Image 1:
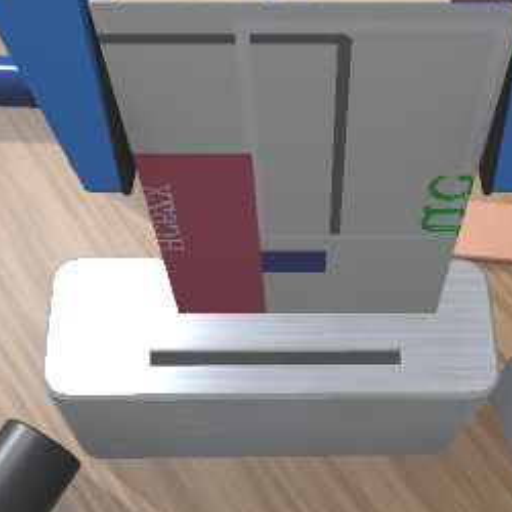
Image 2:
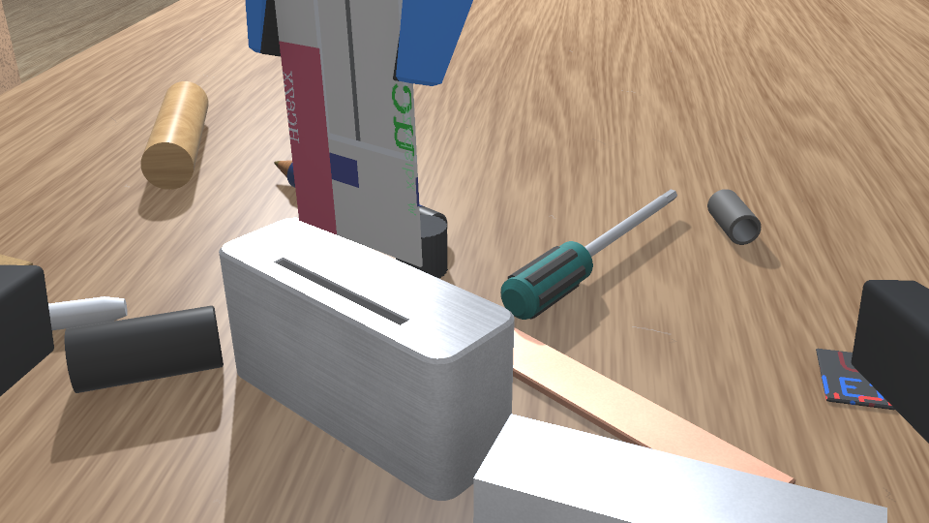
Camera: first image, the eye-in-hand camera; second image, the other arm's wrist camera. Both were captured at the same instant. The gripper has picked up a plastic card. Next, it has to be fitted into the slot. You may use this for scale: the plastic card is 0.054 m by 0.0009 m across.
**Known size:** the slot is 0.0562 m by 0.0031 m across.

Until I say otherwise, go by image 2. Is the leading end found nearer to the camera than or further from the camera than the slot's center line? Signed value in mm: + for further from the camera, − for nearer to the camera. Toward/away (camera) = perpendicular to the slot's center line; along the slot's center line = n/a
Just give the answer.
-1.8
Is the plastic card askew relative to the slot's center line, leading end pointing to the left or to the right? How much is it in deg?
right, 1°
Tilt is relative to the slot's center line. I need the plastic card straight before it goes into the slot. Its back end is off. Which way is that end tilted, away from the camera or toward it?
Away from the camera.
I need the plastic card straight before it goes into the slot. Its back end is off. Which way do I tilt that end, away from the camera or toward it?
Toward the camera.
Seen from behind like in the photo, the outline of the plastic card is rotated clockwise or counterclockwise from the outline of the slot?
clockwise
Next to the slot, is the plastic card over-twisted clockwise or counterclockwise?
clockwise
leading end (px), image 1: (307, 311)
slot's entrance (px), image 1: (277, 357)
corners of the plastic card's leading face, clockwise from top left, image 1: (185, 309), (428, 309), (429, 313), (185, 313)
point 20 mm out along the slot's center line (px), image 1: (281, 321)
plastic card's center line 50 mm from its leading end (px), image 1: (307, 171)
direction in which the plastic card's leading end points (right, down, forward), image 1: [0.00, 0.45, 0.89]
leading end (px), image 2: (356, 242)
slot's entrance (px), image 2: (337, 289)
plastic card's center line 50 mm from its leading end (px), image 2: (342, 71)
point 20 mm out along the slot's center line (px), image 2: (332, 229)
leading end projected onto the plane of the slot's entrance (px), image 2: (360, 290)
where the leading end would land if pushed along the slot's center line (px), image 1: (302, 341)
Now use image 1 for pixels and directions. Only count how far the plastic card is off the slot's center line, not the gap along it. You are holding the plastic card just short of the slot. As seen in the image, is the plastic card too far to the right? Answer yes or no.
Yes
